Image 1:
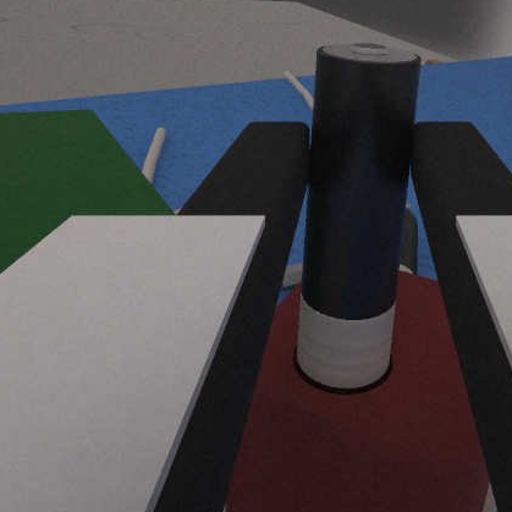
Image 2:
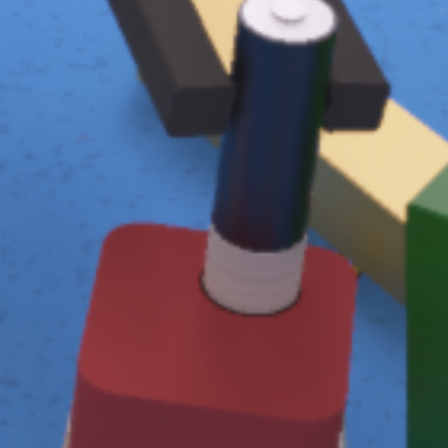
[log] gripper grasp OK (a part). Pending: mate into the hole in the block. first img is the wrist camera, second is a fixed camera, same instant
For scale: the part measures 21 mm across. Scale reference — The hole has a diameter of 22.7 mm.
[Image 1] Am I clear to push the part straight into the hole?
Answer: Yes. It's lined up and straight, so guide it straight in.
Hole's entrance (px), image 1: [343, 358]
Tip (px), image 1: [343, 356]
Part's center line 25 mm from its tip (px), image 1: [351, 256]
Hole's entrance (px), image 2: [250, 284]
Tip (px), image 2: [251, 284]
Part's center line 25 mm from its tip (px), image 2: [263, 191]
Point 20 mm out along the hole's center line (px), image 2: [261, 210]
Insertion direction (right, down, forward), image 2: [-0.12, 0.87, 0.47]
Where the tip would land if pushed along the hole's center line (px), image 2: [250, 285]
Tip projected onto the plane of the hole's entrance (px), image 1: [343, 357]
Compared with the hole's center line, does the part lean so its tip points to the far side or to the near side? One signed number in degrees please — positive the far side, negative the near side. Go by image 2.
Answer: 0.2
